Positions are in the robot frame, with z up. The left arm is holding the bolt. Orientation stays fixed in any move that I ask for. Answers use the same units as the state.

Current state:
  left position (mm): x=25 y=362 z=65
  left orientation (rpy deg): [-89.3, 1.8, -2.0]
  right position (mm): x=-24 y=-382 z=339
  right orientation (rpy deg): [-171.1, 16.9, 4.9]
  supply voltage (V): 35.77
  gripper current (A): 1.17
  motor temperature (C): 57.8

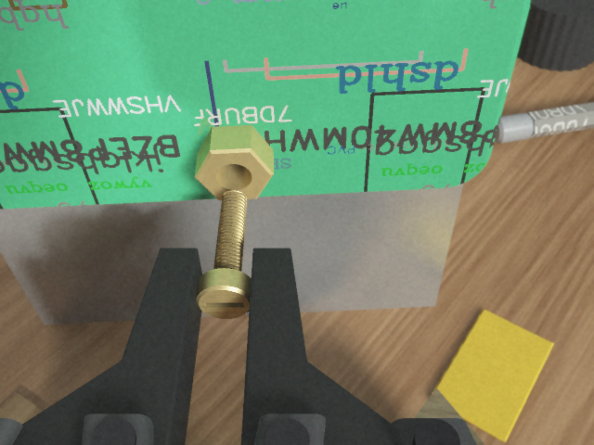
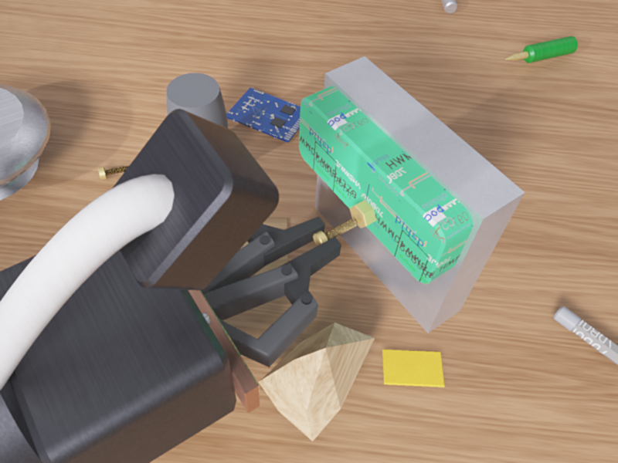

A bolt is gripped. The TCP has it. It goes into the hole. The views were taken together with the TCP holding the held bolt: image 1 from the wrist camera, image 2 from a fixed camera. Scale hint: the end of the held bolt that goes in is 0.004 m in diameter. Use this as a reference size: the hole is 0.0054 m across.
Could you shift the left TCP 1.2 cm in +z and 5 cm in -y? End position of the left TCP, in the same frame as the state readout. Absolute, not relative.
x=25 y=312 z=77
